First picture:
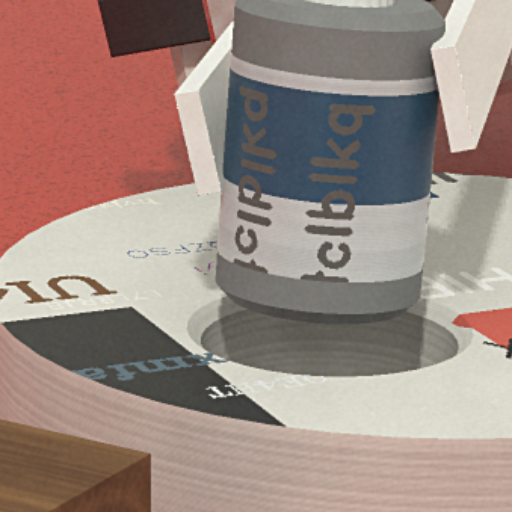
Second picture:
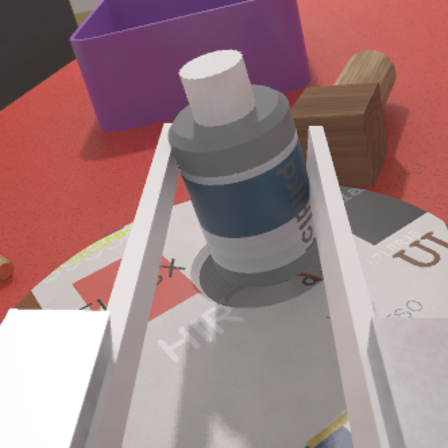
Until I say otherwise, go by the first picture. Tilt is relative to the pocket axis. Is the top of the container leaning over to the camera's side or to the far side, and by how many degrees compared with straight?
To the far side, 4 degrees.
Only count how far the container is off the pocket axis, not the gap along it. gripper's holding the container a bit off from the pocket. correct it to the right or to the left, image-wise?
to the right
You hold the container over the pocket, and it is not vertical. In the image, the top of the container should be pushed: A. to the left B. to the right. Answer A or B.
A
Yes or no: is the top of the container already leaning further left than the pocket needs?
no
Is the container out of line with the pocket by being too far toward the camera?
No
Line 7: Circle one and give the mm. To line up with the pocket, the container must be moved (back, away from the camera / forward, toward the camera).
Forward, toward the camera, 3.3 mm
